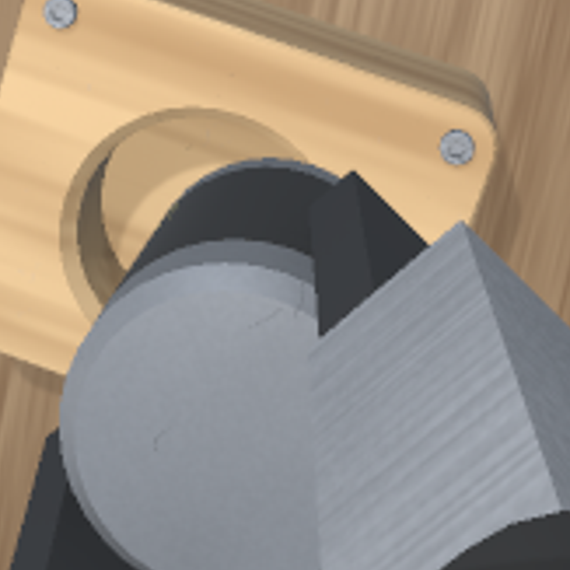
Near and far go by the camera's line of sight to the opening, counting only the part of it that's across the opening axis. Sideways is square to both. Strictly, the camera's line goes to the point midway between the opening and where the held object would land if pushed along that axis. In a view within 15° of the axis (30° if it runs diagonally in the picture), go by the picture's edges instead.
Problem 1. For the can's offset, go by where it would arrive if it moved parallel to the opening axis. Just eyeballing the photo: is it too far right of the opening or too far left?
It's too far right.
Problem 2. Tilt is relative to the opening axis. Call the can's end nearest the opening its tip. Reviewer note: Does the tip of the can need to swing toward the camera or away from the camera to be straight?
The tip needs to swing 5° toward the camera.
